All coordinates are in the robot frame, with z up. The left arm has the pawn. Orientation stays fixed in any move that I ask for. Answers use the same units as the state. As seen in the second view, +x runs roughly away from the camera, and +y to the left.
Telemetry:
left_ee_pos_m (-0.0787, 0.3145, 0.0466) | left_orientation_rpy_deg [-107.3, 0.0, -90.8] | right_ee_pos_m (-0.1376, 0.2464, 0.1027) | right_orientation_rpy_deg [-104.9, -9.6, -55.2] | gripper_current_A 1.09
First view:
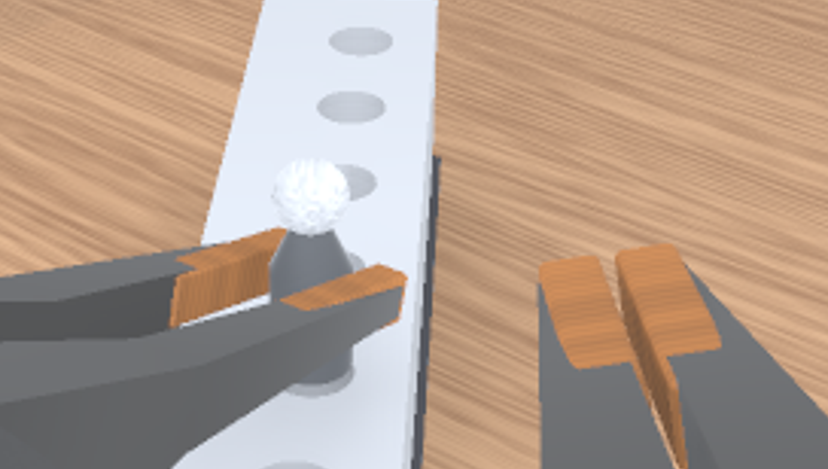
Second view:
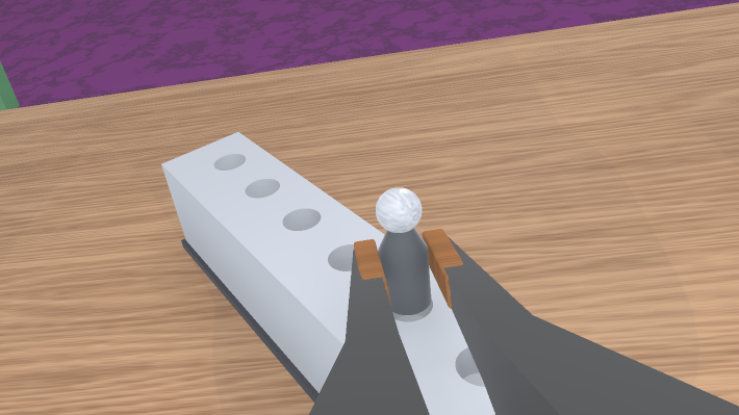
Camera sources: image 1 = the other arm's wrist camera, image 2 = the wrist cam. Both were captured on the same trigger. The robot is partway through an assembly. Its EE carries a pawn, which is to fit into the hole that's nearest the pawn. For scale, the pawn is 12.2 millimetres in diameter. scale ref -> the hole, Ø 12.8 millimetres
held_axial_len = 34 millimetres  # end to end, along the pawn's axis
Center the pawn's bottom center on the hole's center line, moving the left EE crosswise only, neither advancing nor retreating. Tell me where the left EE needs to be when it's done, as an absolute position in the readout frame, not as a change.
(-0.0787, 0.3145, 0.0466)
